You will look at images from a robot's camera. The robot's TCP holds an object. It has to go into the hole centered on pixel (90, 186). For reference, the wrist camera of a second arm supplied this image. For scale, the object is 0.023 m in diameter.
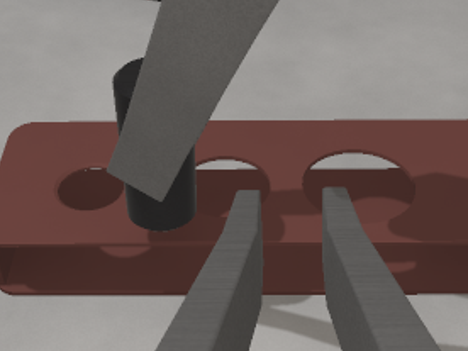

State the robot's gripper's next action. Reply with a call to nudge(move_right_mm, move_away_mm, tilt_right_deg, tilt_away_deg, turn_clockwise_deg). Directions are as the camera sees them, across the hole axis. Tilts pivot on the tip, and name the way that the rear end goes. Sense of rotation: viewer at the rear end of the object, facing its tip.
nudge(-23.1, 30.4, -1, -3, 0)
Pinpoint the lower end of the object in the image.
(162, 212)
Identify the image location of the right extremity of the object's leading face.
(190, 209)
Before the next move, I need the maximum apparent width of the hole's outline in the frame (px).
67 px
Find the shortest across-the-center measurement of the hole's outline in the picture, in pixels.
43 px
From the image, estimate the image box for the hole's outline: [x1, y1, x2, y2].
[57, 165, 123, 208]
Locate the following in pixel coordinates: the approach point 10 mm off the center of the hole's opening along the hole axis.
(86, 164)
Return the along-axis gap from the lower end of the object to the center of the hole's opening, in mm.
10 mm
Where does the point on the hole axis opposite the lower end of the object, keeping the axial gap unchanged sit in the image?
(86, 164)
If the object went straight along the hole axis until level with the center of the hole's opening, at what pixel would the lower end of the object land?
(164, 234)
